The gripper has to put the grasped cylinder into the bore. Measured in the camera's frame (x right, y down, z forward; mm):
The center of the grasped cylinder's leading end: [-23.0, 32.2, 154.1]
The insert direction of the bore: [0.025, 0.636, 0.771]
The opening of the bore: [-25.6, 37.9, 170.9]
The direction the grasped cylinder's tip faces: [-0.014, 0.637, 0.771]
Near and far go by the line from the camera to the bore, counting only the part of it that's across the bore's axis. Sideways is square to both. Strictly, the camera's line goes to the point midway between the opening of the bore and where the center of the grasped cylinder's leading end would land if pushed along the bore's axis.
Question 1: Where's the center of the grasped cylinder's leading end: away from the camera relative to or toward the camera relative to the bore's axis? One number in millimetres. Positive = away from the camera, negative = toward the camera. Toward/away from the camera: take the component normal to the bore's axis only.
-6.9
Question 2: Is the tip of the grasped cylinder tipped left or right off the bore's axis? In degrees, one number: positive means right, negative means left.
-2
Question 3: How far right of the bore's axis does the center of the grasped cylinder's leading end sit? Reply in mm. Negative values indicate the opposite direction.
0.6
